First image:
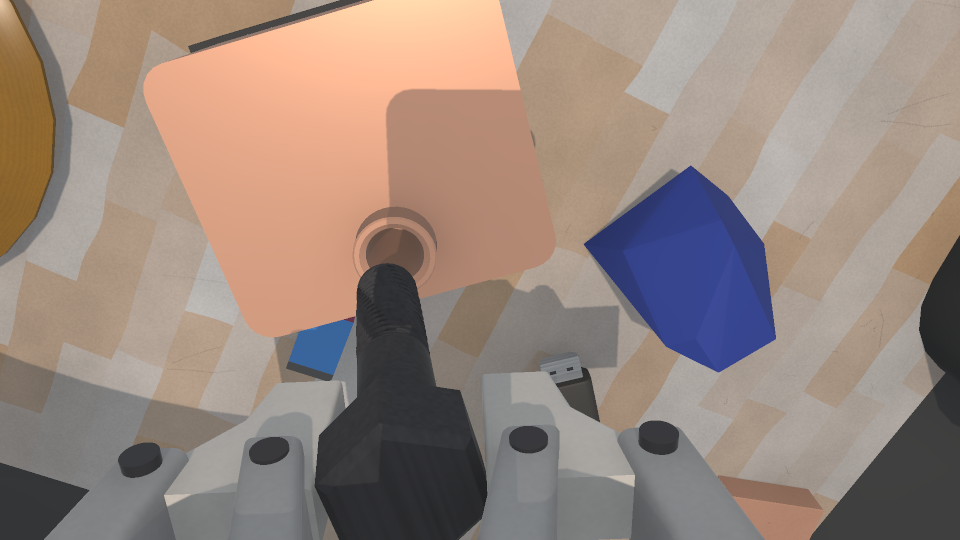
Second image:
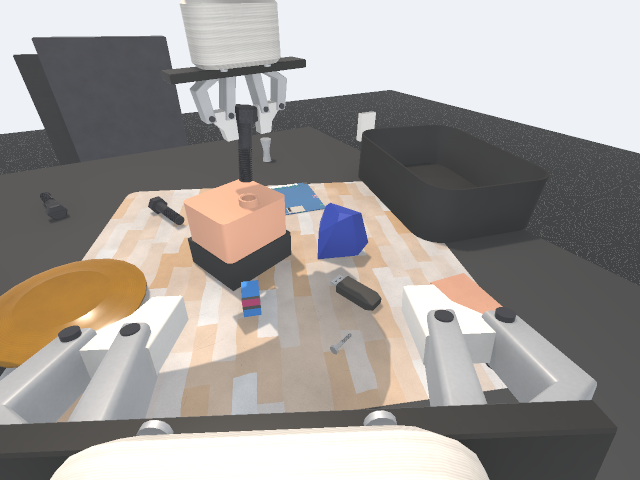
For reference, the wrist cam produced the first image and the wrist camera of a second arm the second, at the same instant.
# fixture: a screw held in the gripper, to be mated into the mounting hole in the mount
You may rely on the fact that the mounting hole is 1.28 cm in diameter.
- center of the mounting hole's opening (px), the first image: (394, 257)
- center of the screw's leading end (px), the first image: (386, 289)
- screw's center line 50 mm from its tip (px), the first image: (402, 441)
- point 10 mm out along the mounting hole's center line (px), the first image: (392, 275)
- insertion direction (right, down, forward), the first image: [-0.05, -0.39, 0.92]
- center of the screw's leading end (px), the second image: (245, 180)
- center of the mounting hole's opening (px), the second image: (248, 196)
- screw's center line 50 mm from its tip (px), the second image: (244, 121)
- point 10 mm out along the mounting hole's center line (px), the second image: (247, 186)
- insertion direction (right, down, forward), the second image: [-0.02, 0.83, 0.56]
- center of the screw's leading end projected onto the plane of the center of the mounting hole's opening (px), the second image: (247, 197)
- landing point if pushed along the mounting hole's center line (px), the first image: (391, 258)
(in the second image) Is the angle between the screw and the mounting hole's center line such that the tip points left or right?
left
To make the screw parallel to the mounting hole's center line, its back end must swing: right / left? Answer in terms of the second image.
left
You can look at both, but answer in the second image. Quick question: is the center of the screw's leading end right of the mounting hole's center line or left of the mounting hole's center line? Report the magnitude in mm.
left, 1 mm
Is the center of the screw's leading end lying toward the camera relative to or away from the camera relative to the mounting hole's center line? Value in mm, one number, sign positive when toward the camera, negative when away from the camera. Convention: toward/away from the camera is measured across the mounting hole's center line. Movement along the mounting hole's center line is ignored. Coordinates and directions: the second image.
0
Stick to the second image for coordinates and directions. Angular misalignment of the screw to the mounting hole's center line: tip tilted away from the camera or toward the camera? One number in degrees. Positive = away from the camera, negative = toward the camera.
-3.0
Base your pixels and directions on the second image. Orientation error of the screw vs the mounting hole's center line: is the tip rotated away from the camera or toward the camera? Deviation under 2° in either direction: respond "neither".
toward
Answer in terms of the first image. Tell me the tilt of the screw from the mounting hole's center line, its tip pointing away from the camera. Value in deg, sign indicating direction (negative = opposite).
1.9
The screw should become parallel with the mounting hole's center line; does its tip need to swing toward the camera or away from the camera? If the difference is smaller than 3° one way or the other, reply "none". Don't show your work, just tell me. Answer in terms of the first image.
none
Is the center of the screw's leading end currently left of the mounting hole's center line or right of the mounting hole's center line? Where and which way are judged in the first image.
left
